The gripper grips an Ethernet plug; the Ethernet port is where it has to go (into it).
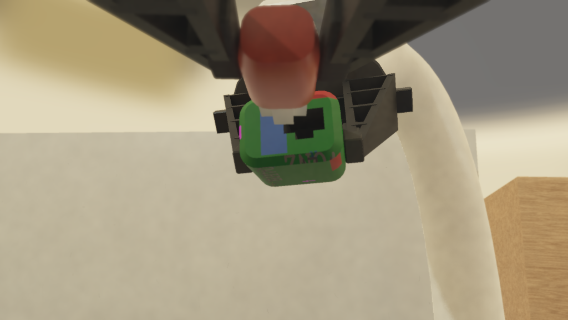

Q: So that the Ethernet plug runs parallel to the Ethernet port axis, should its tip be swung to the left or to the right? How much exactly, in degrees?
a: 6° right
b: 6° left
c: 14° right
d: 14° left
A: a
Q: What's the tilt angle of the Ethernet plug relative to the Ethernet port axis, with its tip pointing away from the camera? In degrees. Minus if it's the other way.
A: 10
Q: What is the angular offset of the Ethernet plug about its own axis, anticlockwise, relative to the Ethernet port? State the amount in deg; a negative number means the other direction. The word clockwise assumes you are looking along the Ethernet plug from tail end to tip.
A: -3
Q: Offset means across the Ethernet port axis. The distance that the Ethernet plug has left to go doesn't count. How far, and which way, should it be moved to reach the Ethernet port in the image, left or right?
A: 3.4 mm right
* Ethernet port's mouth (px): [303, 120]
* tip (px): [283, 104]
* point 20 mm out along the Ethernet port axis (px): [292, 88]
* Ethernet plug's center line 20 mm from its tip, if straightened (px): [266, 64]
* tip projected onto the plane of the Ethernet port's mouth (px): [291, 122]
